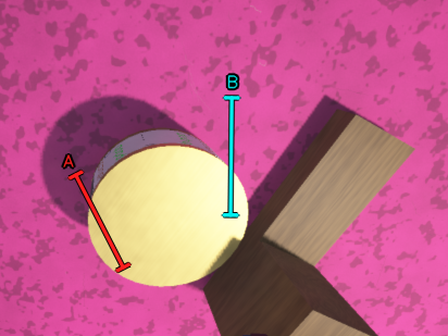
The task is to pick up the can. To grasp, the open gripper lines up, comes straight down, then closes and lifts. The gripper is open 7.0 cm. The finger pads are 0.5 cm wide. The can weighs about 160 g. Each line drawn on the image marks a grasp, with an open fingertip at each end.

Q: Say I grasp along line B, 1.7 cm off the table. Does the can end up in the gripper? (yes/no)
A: no
